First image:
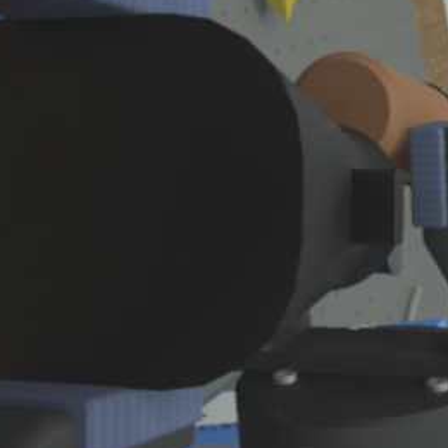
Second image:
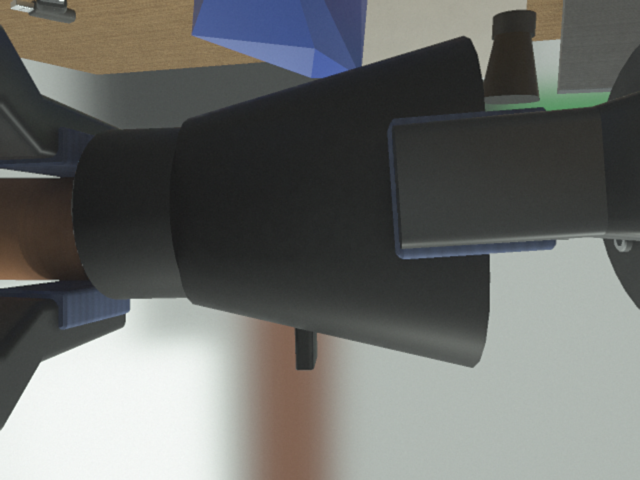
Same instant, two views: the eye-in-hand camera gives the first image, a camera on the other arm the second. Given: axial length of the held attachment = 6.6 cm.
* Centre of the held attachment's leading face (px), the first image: (325, 207)
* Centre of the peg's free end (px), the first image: (340, 111)
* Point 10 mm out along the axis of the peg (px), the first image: (318, 105)
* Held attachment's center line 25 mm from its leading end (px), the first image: (257, 205)
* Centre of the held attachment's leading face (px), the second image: (118, 215)
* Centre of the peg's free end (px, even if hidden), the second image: (154, 228)
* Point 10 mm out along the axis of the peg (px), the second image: (195, 228)
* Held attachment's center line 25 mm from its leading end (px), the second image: (243, 211)
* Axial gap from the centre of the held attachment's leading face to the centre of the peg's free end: 0.6 mm
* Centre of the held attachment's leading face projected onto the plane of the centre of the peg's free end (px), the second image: (115, 215)
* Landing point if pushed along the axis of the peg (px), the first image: (326, 207)

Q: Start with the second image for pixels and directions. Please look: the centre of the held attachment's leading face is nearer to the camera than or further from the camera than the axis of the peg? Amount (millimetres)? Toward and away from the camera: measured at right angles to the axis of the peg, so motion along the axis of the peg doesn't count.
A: 18.8 mm nearer

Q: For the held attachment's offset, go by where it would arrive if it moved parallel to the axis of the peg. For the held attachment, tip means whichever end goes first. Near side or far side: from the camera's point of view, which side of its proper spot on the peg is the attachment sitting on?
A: Near side

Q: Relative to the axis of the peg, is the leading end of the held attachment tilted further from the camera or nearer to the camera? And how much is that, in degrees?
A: 0°

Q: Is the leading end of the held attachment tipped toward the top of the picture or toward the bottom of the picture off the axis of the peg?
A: Down
